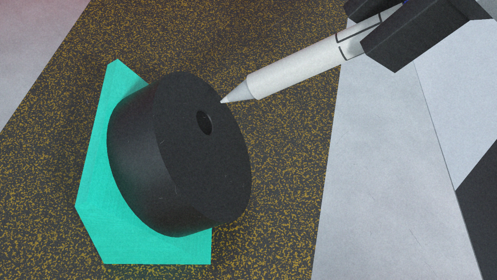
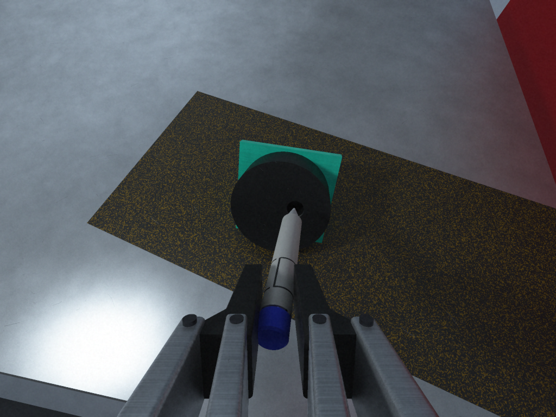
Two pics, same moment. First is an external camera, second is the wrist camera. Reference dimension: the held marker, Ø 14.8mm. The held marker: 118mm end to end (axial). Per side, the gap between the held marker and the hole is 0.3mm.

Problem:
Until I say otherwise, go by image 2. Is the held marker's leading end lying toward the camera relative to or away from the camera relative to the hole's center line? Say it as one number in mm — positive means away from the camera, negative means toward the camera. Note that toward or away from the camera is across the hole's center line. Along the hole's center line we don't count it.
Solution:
-10
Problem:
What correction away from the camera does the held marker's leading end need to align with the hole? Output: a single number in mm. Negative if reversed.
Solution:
10
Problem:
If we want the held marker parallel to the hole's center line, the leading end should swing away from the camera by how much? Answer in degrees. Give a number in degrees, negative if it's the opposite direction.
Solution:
1
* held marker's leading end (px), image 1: [221, 102]
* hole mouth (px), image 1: [205, 122]
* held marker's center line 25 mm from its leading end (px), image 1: [258, 84]
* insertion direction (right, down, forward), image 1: [-0.83, 0.34, 0.44]
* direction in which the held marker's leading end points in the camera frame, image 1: [-0.84, 0.33, 0.43]
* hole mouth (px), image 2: [295, 209]
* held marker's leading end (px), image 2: [294, 208]
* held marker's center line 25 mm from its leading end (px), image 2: [291, 224]
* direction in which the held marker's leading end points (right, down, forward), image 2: [0.14, -0.46, 0.88]
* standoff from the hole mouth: 19 mm
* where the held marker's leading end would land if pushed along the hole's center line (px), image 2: [295, 199]
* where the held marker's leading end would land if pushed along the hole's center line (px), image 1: [194, 114]
